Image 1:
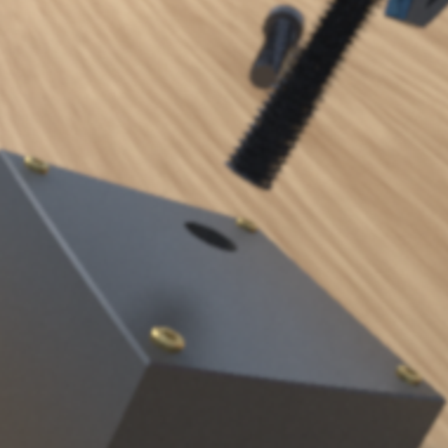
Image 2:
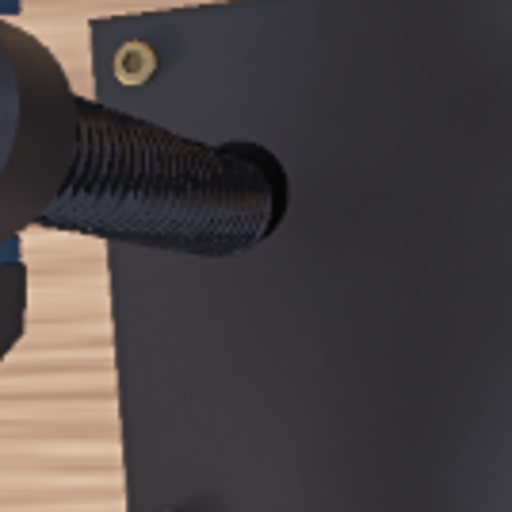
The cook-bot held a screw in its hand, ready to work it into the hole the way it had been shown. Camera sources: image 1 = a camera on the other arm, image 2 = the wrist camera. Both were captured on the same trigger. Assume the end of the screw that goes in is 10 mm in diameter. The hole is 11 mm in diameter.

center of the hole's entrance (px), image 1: (211, 236)
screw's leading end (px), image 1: (246, 177)
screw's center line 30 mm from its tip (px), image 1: (335, 32)
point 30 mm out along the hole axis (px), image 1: (283, 92)
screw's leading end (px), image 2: (223, 207)
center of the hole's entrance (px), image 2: (238, 193)
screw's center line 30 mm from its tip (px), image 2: (59, 160)
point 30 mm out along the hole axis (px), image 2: (95, 182)
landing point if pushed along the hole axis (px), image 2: (279, 210)
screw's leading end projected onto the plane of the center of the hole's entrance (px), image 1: (212, 245)

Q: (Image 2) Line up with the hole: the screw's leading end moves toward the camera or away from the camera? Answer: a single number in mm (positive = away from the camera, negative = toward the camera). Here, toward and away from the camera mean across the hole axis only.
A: 5

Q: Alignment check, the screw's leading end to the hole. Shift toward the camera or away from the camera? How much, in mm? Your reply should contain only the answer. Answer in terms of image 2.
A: away, 5 mm

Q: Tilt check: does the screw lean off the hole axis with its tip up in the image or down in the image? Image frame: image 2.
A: down

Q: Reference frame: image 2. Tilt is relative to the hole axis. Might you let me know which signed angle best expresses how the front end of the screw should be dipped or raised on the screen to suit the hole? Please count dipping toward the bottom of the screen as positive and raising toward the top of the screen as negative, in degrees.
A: -5.2°

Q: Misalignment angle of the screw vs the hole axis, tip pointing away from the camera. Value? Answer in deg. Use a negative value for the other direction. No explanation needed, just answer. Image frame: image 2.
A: -0.3

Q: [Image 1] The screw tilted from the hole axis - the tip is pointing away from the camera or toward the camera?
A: toward
